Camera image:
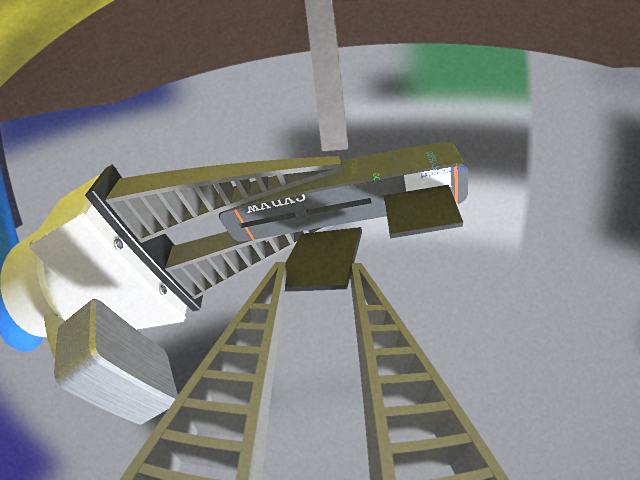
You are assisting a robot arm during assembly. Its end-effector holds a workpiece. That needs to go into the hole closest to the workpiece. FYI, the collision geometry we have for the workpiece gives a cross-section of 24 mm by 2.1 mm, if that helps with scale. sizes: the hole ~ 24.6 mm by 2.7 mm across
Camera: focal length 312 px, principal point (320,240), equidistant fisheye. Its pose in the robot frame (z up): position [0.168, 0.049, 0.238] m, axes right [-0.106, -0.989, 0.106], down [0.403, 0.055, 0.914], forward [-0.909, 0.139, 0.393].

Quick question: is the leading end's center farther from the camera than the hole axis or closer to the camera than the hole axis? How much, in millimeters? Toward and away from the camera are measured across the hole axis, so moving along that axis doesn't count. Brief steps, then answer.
Leading end at (331,232), hole at (338,206)
Gap along the axis ≈ 4.3 mm
Pushed straight in, it lands at (331,224)
Its miss has a component of 18.3 px farther from the camera
Scale that way ≈ 1.95 px/mm
Offset = 18.3 / 1.95 = 9.4 mm
Answer: Farther, 9.4 mm

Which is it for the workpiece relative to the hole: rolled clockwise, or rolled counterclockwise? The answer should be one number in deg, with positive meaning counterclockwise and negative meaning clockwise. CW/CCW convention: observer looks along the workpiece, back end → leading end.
+1

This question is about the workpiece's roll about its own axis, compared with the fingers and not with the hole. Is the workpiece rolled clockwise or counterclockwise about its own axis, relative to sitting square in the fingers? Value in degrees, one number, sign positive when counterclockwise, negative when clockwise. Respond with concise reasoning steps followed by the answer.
Across its leading end, its midline runs from (302,235) to (361,229)
Square in the fingers, that would run from (300,228) to (362,237)
So it's rolled about 17° counterclockwise
Answer: +17

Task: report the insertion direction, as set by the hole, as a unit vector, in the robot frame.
[-0.92, 0.00, -0.39]

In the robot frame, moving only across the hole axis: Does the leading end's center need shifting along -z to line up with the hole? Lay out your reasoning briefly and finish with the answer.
Move right ≈ 2.4 mm, along [-0.05, -0.99, 0.12]
Move farther from the camera ≈ -9.4 mm, along [-0.39, 0.13, 0.91]
z: 2.4 × 0.12 + -9.4 × 0.91 = -8.3 mm
Answer: Yes

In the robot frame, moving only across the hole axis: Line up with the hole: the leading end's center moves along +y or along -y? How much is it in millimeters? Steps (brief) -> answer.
Move right ≈ 2.4 mm, along [-0.05, -0.99, 0.12]
Move farther from the camera ≈ -9.4 mm, along [-0.39, 0.13, 0.91]
y: 2.4 × -0.99 + -9.4 × 0.13 = -3.6 mm
Answer: -y, 3.6 mm

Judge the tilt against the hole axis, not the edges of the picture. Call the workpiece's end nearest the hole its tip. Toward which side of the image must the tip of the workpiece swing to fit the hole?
Left

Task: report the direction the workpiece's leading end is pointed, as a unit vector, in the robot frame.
[-0.97, -0.16, -0.16]

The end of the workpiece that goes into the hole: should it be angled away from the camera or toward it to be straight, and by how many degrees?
Toward the camera, 13°

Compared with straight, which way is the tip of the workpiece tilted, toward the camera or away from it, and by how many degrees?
Away from the camera, 13°
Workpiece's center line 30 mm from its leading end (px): (309,284)
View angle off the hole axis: 41 degrees
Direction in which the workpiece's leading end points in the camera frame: [0.25, -0.54, 0.80]
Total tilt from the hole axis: 17 degrees
